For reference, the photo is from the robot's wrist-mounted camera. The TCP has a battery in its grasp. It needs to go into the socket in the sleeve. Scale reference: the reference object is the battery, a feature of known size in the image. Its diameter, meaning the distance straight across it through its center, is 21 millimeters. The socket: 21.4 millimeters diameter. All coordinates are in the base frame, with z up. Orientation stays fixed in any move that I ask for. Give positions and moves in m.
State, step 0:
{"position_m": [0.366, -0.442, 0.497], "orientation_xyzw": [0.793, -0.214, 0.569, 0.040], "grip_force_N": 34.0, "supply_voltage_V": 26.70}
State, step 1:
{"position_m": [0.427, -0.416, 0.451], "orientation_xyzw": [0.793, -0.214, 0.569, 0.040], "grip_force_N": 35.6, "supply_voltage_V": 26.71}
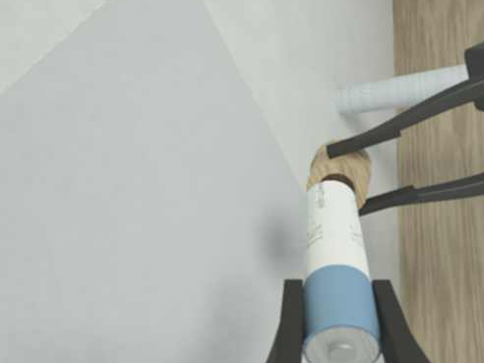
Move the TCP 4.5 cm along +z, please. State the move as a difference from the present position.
[0.000, 0.000, 0.045]

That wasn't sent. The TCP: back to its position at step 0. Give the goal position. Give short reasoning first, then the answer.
Now at [0.427, -0.416, 0.451]
Move by [-0.061, -0.026, 0.046]
x: 0.427 - 0.061 = 0.366
y: -0.416 - 0.026 = -0.442
z: 0.451 + 0.046 = 0.497
=> [0.366, -0.442, 0.497]
